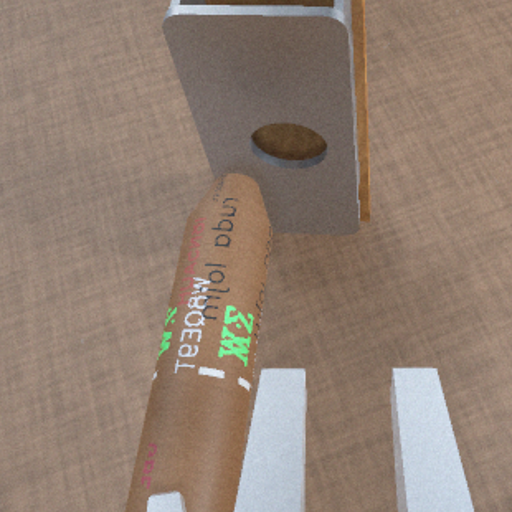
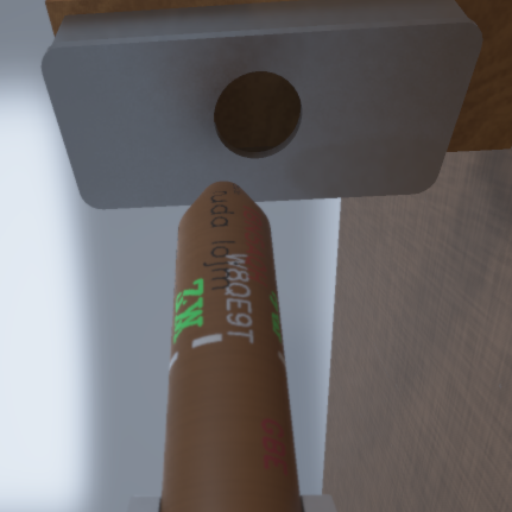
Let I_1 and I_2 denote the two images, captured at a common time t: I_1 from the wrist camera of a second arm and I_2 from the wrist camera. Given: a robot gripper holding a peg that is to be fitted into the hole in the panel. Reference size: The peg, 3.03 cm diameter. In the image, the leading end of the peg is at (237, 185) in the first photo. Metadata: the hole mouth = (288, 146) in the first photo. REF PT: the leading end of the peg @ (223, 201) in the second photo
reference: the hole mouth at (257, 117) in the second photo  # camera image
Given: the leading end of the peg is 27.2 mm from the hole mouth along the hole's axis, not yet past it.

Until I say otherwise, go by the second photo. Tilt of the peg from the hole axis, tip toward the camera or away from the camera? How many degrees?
0°
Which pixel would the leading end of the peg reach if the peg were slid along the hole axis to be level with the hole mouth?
(222, 157)
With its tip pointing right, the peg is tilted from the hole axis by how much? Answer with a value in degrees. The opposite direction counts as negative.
0
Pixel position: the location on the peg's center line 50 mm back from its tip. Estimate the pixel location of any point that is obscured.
(226, 306)
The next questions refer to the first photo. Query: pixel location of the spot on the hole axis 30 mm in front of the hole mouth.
(279, 211)
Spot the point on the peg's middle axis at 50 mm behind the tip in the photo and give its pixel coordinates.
(214, 313)
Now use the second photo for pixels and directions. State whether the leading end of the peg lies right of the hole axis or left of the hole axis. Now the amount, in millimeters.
left, 14 mm
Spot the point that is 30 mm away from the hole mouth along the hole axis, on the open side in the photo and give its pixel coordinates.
(262, 165)
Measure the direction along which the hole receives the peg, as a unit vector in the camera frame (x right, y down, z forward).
[-0.01, -0.80, 0.60]
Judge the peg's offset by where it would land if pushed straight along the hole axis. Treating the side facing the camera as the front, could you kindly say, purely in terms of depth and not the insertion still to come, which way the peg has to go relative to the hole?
Toward the front
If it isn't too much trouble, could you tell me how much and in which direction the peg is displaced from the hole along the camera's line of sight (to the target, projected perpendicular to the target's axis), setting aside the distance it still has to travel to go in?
14 mm away from the camera
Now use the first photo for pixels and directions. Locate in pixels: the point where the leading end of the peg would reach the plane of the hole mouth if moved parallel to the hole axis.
(247, 125)
